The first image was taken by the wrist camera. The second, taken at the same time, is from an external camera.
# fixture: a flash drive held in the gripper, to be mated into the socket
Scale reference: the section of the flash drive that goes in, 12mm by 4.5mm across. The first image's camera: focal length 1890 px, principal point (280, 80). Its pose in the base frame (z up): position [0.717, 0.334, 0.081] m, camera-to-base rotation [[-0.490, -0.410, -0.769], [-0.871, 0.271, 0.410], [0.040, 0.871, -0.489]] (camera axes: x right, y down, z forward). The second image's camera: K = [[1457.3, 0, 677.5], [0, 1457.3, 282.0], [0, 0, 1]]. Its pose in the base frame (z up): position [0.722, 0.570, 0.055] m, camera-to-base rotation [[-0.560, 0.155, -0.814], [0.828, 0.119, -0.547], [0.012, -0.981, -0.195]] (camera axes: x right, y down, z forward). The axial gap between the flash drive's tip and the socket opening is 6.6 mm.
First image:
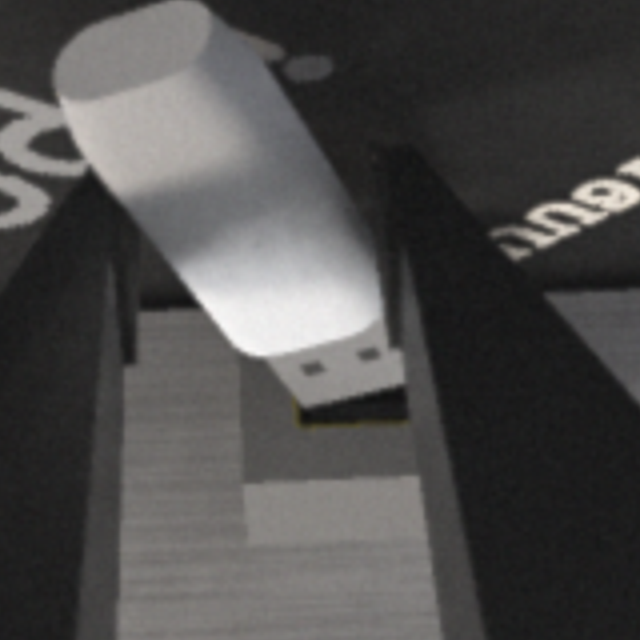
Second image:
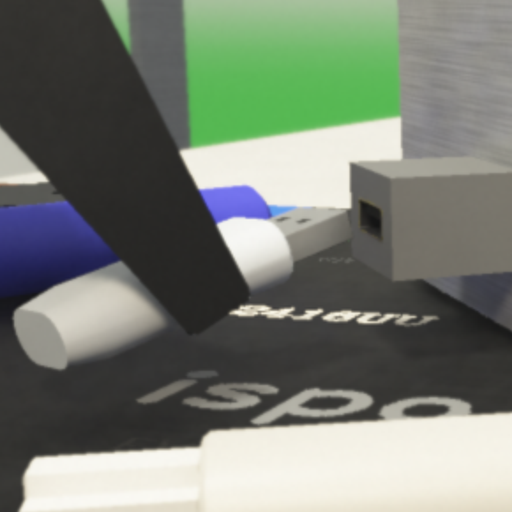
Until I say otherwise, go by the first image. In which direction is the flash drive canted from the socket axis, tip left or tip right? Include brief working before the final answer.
Tip at (363, 373)
30 mm back along its center line: (225, 180)
If it were straight, that would be at (372, 234)
The difference has a component of 153.6 px left
At about 12.83 px/mm, that's 153.6 / 12.83 = 12.0 mm
Its back end leans asin(12.0 / 30) = 24° that way, so its tip points right
Answer: Right
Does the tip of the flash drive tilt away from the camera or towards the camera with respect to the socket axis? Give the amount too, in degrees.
11 degrees towards
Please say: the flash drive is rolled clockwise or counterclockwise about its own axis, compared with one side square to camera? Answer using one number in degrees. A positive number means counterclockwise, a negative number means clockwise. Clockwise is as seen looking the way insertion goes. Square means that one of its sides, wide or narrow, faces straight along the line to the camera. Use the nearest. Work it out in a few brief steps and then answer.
Across its tip, its midline runs from (302, 388) to (426, 357)
Square to the camera, that would run from (309, 412) to (417, 333)
So it's rolled about 27° clockwise
Answer: -27
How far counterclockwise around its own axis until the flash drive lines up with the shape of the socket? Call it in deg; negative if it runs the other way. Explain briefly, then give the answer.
Across its tip, its midline runs from (302, 388) to (426, 357)
Matched to the socket, that would run from (302, 387) to (426, 358)
So it's rolled about 1° counterclockwise
Answer: -1
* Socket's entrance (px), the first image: (362, 398)
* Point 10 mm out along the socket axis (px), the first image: (364, 360)
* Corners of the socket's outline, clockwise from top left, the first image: (295, 377), (425, 371), (429, 420), (297, 425)
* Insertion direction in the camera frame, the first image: [0.02, 0.49, 0.87]
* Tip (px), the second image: (327, 221)
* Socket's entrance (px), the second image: (370, 219)
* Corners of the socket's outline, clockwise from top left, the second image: (359, 198), (381, 209), (382, 240), (359, 228)
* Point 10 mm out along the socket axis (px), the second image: (304, 223)
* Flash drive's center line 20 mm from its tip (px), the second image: (214, 267)
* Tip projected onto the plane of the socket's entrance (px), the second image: (370, 219)
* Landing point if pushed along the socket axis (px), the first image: (362, 398)
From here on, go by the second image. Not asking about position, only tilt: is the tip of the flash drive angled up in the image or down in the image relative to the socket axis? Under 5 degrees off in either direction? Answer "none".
Up
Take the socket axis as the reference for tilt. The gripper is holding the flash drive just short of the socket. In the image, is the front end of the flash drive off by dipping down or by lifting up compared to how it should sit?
up
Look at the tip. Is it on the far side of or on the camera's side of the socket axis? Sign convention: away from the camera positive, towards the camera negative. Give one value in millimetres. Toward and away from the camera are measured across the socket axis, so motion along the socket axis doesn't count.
0.0
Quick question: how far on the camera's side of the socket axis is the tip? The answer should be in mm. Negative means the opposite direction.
0.0
